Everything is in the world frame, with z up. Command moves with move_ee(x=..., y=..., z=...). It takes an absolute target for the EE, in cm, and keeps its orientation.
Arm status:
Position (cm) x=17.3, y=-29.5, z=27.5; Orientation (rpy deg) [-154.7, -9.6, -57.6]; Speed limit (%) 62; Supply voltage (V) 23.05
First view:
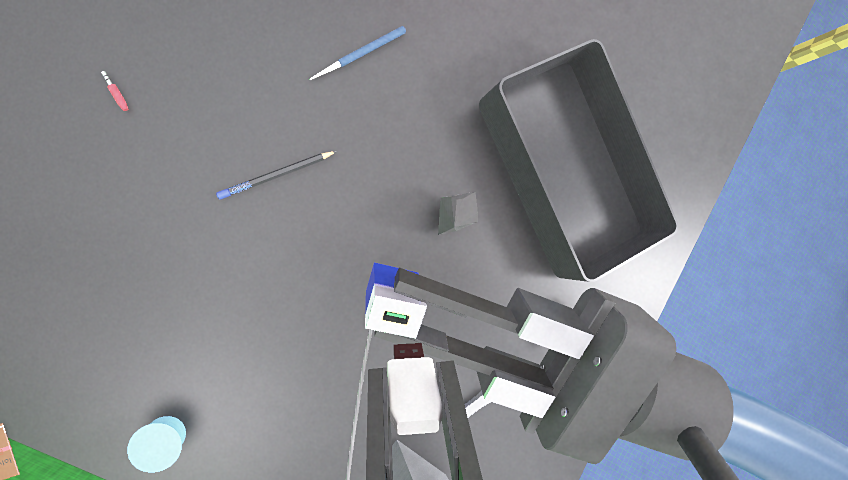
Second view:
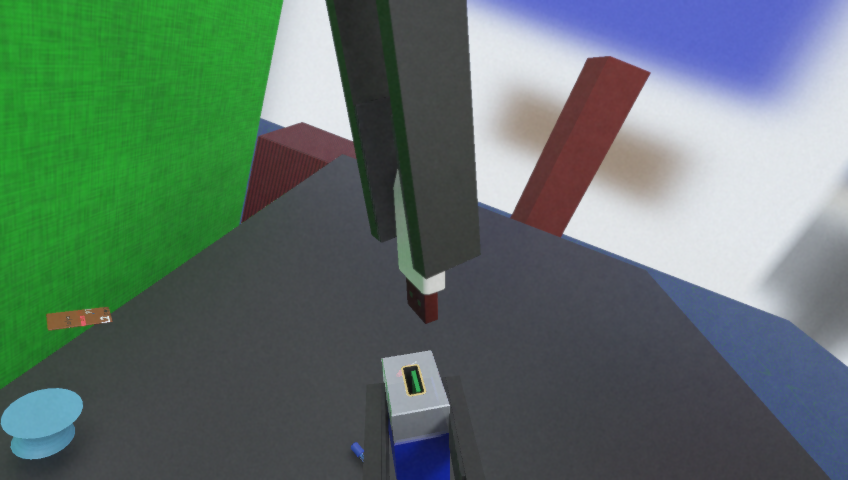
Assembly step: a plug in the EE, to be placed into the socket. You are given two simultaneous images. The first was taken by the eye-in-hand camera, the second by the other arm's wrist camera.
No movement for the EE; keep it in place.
move_ee(x=17.3, y=-29.5, z=27.5)
